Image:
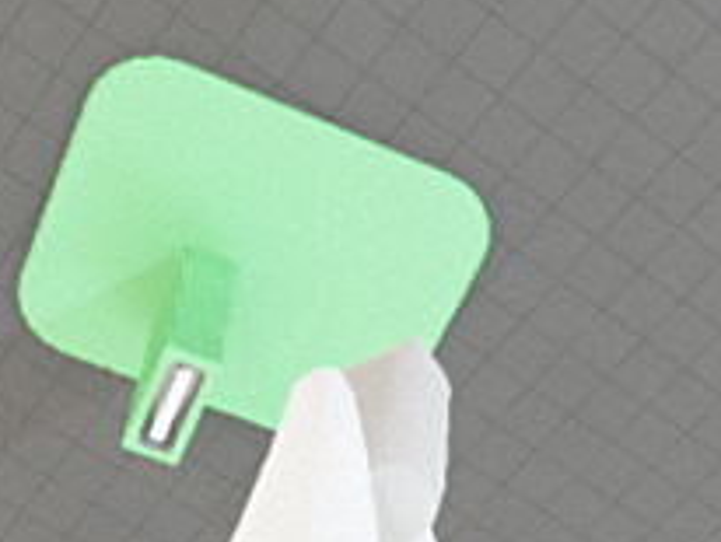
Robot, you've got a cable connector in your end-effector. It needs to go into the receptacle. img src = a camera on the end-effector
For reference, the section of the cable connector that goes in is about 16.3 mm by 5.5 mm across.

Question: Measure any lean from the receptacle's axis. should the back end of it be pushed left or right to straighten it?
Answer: right
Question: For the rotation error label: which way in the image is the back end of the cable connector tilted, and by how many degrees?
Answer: Left, 5°
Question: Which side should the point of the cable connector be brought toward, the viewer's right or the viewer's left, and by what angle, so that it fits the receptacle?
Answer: The viewer's left, 5°
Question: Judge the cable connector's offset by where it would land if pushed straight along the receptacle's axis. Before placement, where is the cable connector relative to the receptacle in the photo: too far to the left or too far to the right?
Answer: It's too far to the right.
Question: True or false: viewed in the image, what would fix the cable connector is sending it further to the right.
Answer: False
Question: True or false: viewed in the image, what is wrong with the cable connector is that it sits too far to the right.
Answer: True
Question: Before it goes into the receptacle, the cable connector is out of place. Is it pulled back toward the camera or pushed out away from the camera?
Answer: Pulled back
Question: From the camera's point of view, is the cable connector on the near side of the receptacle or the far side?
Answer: The near side.
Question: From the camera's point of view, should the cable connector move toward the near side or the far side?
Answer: Toward the far side.
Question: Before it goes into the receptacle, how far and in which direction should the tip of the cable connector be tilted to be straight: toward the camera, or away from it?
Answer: 5° toward the camera
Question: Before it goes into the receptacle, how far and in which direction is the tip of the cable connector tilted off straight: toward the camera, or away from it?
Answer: 5° away from the camera
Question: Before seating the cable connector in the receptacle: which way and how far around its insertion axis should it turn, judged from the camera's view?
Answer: counterclockwise 37°
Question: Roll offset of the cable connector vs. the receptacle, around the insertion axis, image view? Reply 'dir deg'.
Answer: cw 37
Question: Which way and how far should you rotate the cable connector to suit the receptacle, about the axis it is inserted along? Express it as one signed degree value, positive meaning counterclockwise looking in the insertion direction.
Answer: +37°
